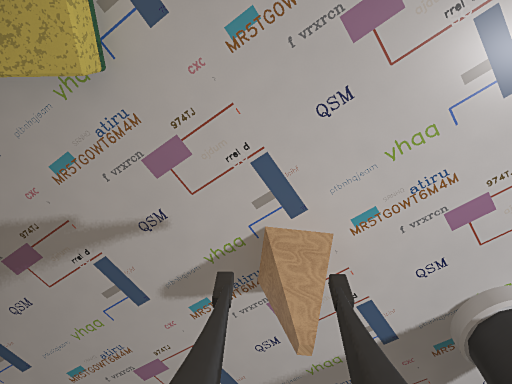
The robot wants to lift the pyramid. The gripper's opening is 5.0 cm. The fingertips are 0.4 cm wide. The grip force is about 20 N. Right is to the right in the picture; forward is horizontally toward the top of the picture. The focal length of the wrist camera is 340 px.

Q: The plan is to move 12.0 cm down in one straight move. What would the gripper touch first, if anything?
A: The table
